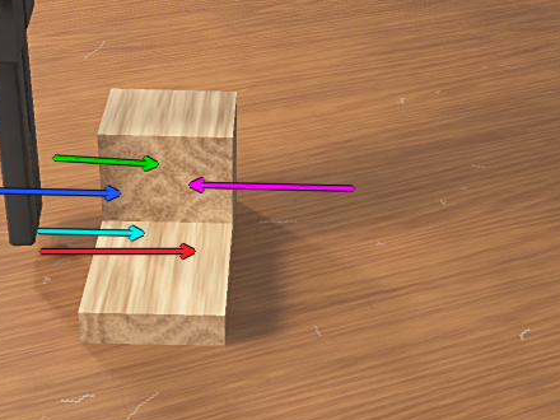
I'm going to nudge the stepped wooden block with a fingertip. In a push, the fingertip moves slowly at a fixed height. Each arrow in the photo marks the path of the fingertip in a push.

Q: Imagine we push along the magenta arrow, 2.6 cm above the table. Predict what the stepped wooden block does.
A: It slides along with almost no turn.
